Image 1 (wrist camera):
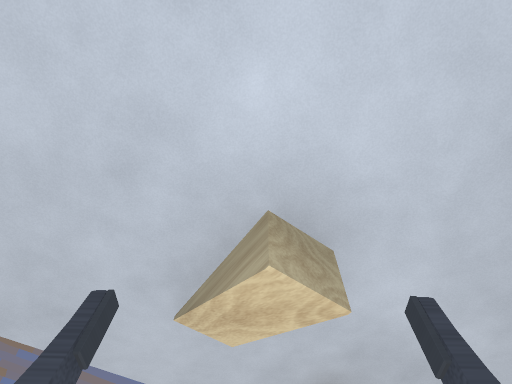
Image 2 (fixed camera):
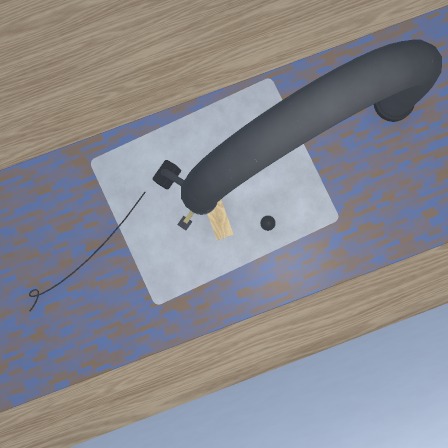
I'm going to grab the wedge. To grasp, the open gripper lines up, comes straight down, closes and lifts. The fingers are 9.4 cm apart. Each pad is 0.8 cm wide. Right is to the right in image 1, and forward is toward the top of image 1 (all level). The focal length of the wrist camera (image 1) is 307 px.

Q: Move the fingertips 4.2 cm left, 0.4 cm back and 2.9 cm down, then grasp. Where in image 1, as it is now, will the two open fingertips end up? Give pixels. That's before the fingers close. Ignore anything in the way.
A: (49, 248) and (273, 252)

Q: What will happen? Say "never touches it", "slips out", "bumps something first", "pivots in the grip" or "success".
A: bumps something first

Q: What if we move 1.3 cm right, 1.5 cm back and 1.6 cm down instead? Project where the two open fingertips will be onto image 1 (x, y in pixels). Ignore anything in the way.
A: (176, 292) and (415, 297)

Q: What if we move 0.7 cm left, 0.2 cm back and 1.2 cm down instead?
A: (112, 274) and (372, 279)
